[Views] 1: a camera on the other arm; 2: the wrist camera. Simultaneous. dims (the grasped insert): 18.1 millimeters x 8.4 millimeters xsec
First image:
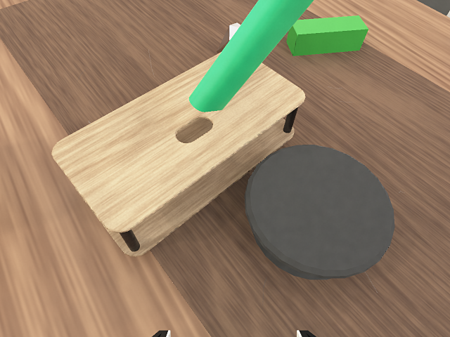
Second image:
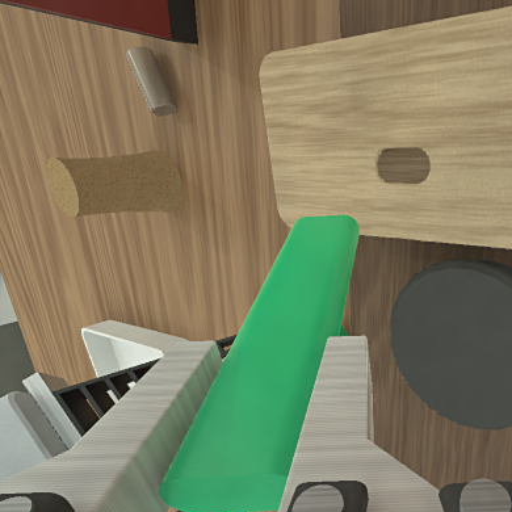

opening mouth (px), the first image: (194, 128)
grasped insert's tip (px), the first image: (207, 102)
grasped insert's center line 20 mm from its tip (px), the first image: (238, 62)
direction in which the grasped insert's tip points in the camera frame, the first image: [-0.57, 0.57, 0.59]
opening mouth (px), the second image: (401, 165)
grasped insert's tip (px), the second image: (326, 230)
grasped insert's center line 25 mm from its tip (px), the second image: (309, 278)
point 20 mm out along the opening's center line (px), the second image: (362, 167)
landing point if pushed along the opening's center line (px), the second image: (390, 215)
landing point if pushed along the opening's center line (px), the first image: (208, 153)
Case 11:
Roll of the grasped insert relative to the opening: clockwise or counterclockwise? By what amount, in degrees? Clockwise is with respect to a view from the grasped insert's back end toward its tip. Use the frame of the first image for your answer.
clockwise, 2°
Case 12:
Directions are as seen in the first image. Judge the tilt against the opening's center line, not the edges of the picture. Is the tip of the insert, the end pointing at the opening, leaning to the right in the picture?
No
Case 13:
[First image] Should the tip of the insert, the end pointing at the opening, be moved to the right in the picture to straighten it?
Yes
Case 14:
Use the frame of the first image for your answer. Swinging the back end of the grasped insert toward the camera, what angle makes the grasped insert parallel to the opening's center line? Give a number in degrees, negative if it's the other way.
7
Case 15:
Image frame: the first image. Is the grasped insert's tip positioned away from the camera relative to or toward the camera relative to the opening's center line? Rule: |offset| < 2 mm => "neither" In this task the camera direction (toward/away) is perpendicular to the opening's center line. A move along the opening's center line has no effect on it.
toward
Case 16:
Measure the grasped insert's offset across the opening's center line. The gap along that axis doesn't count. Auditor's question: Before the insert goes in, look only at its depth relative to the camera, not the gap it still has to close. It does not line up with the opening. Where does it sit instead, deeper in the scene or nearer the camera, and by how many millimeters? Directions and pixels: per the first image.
Nearer the camera, 15.2 mm
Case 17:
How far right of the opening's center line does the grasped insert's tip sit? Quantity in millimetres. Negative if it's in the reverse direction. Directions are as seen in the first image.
6.0
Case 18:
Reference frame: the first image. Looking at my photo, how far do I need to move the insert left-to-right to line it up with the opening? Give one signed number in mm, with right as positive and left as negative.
-6.0 mm
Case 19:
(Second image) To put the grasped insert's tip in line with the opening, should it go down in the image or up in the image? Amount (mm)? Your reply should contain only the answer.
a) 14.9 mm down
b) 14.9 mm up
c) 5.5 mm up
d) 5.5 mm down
b
